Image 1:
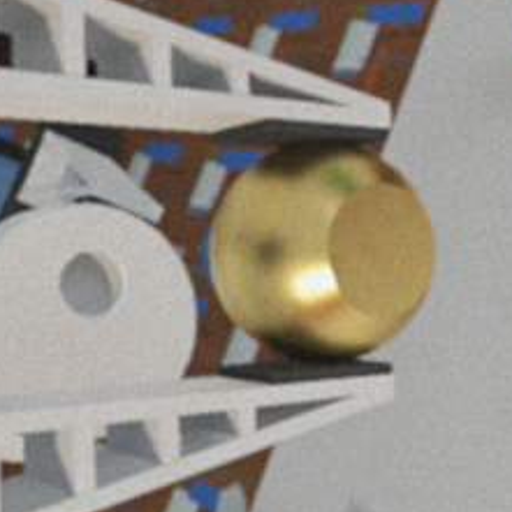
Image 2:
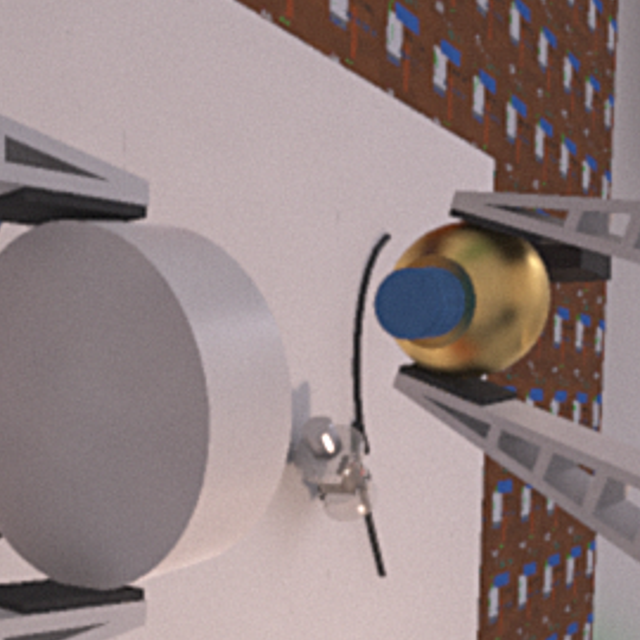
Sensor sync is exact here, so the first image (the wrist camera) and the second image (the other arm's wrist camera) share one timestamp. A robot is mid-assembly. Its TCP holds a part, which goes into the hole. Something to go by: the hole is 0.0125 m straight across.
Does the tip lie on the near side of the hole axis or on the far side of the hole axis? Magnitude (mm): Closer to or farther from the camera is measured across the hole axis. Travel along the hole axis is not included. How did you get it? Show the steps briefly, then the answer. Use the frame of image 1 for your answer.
Image 1: tip at (236, 256), hole at (93, 283)
Image 2: tip at (404, 304), hole at (163, 344)
Let g be the gap along the axis, d the offset away from image 1's camera, and s the offset downward in image 1
s ≈ -4.0 mm
In image 1 it looks 20.2 mm out along the axis: 0.37 g + 0.93 d + 0.02 s = 20.2
In image 2 it looks 40.8 mm out along the axis: 0.67 g - 0.68 d - 0.3 s = 40.8
Solving: g = 57.9 mm, d = -1.2 mm
Final answer: Near side, 1.2 mm

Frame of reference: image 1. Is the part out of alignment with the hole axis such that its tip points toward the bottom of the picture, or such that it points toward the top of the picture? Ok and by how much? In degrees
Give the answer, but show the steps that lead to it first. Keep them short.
Tip at (236, 256)
30 mm back along its center line: (358, 251)
If it were straight, that would be at (358, 251)
The difference has a component of 0.0 px toward the top of the picture
At about 8.15 px/mm, that's 0.0 / 8.15 = 0.0 mm
Its tail end leans asin(0.0 / 30) = 0° that way
Final answer: 0°
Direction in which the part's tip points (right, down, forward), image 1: [-0.61, -0.01, 0.80]
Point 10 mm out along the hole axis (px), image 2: (212, 339)
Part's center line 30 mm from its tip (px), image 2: (484, 299)
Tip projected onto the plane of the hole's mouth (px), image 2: (178, 318)
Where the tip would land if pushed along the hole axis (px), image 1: (86, 262)
